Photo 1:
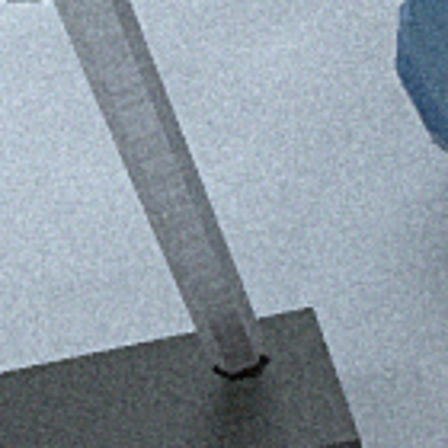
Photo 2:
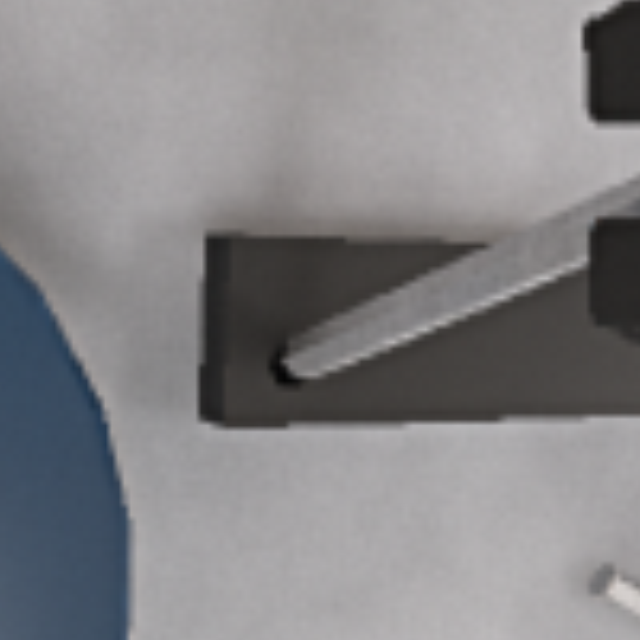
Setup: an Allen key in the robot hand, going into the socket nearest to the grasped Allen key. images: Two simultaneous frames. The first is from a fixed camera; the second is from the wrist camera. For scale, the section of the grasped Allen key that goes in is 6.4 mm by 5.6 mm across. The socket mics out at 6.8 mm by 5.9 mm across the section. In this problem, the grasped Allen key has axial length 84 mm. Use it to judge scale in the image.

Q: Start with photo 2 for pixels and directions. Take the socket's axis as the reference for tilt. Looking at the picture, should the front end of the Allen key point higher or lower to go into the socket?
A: higher
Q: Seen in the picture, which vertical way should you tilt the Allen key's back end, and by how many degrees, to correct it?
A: Down, 21°
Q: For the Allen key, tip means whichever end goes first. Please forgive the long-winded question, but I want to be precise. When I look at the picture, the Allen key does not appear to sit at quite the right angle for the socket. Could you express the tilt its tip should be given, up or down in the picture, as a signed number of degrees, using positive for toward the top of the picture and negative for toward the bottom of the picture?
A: +21°
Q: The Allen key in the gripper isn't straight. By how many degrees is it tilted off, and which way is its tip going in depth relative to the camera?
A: 5°, tip toward the camera
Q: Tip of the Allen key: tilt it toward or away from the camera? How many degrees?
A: Away, 5°
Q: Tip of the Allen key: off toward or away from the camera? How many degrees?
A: Toward, 5°
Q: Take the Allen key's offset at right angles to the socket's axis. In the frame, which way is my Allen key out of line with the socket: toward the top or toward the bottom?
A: top
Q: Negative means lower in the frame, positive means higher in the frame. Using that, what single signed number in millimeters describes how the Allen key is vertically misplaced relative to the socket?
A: +1.3 mm
